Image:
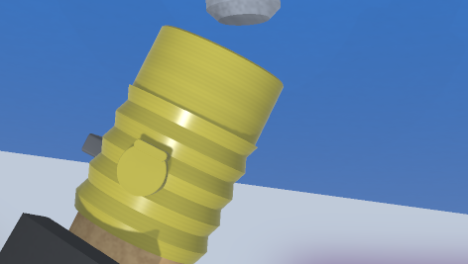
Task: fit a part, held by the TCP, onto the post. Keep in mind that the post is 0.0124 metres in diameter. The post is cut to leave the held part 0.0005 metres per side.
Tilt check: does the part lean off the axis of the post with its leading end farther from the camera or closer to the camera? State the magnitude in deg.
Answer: 2° closer
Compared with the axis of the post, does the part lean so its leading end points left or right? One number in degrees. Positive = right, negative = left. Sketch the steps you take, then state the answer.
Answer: Leading end at (223, 56)
30 mm back along its center line: (143, 217)
If it were straight, that would be at (231, 237)
The difference has a component of 87.7 px left
At about 6.1 px/mm, that's 87.7 / 6.1 = 14.4 mm
Its rear end leans asin(14.4 / 30) = 29° that way, so its leading end points right
Answer: 29
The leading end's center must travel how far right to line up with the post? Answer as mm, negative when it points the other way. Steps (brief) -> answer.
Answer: Leading end at (223, 56), post at (243, 19)
Gap along the axis ≈ 5.6 mm
Pushed straight on, it lands at (221, 23)
Its miss has a component of 22.2 px left
Scale that way ≈ 5.95 px/mm
Offset = 22.2 / 5.95 = 3.7 mm
Answer: 3.7
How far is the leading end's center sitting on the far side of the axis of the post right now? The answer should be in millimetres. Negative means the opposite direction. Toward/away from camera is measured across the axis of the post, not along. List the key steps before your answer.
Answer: Leading end at (223, 56), post at (243, 19)
Gap along the axis ≈ 5.6 mm
Pushed straight on, it lands at (221, 23)
Its miss has a component of 2.5 px farther from the camera
Scale that way ≈ 1.3 px/mm
Offset = 2.5 / 1.3 = 1.9 mm
Answer: 1.9
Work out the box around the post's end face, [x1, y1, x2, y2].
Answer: [218, 13, 269, 25]
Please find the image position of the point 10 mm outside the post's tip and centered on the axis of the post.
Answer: (246, 79)
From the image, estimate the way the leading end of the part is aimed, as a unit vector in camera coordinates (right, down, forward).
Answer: [0.44, -0.89, 0.08]
